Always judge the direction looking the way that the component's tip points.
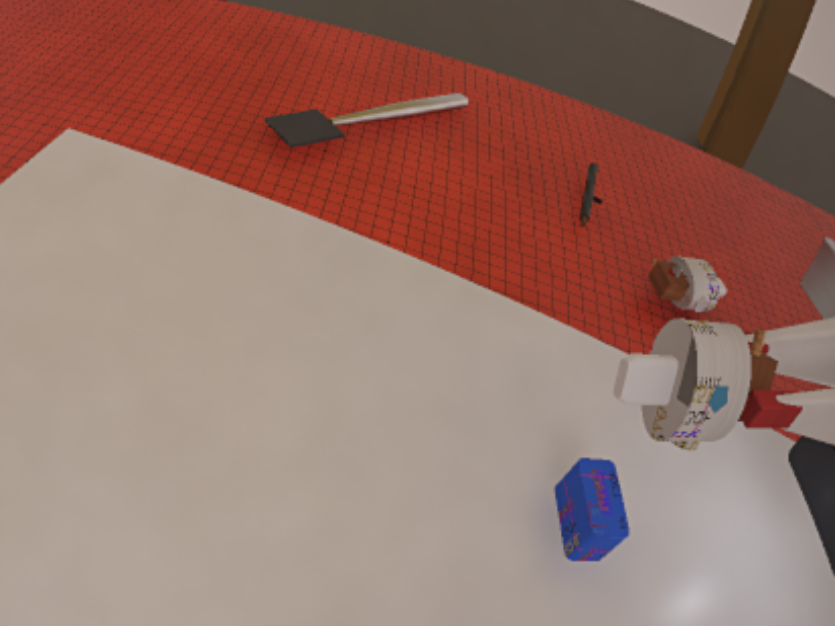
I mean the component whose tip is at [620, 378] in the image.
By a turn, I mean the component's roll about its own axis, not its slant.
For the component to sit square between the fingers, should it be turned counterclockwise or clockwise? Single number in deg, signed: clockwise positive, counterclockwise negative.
-27
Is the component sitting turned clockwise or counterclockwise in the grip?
Clockwise
